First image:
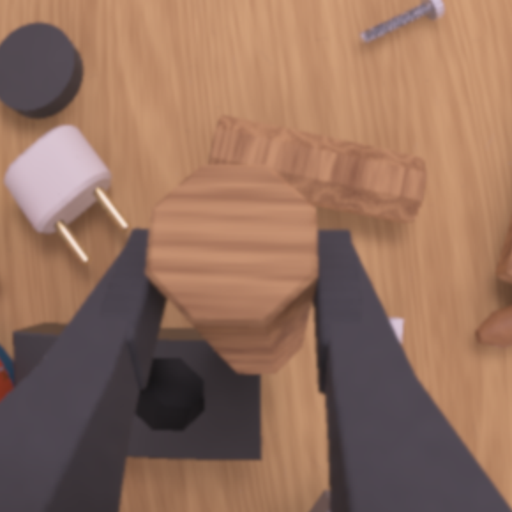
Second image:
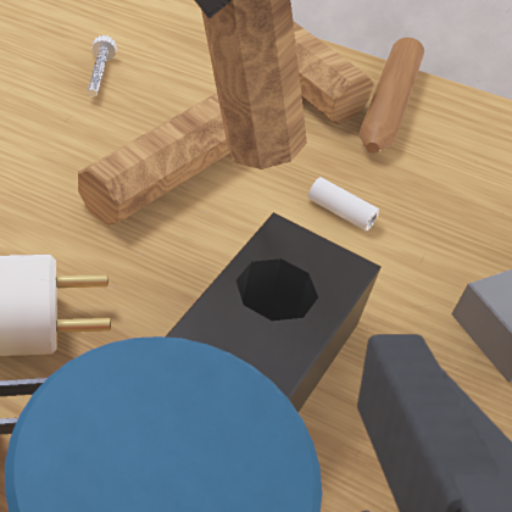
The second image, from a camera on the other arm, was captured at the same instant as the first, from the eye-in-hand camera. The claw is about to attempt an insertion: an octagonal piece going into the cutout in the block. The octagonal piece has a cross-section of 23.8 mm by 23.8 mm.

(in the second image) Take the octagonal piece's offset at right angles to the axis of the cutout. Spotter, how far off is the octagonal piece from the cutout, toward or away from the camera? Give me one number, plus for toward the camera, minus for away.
-35.6 mm
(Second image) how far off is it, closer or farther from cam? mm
farther, 35.6 mm
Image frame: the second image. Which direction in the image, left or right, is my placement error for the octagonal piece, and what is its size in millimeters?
Left, 13.5 mm
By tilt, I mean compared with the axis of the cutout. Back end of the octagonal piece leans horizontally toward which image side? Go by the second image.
Left
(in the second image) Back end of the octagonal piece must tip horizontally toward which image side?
Right
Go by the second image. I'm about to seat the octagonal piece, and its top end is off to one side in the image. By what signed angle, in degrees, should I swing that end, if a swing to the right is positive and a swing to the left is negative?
17°
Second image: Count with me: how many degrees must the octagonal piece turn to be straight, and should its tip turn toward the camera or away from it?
2 degrees, away from the camera.
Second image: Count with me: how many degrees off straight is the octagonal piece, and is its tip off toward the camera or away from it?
2 degrees, toward the camera.
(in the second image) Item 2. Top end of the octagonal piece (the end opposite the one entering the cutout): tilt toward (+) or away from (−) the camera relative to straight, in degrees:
-2°
